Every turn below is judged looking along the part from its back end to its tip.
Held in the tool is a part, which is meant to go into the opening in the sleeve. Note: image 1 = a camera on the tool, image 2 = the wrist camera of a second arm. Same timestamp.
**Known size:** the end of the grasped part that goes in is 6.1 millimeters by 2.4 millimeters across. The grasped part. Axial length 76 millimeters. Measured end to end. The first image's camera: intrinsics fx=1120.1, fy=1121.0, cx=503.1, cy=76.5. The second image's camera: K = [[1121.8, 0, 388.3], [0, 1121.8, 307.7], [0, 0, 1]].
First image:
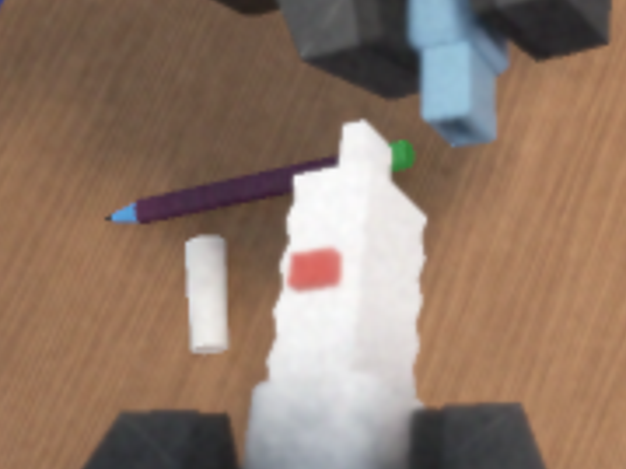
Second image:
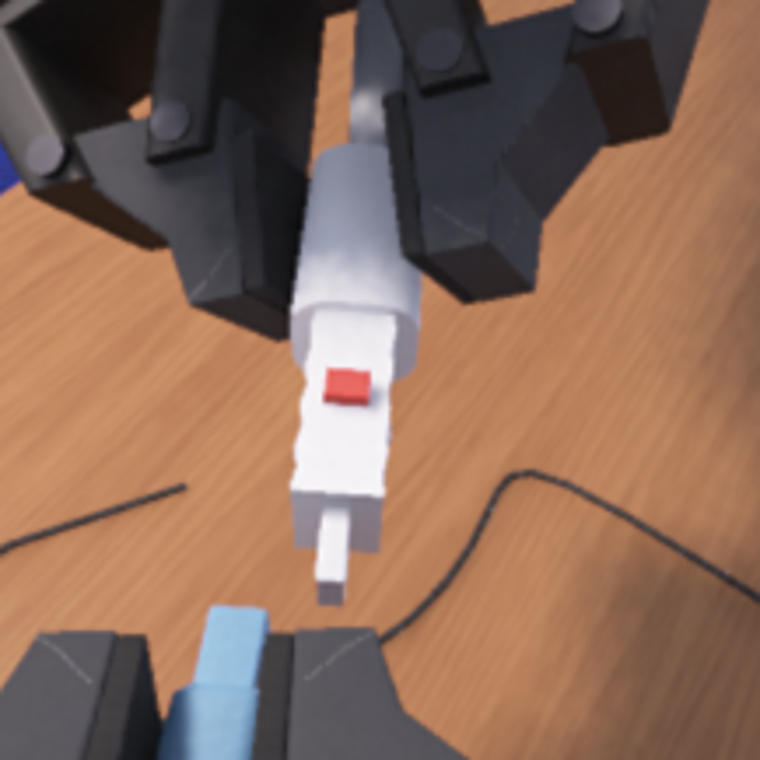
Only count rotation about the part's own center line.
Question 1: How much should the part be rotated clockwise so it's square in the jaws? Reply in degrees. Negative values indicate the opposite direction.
22
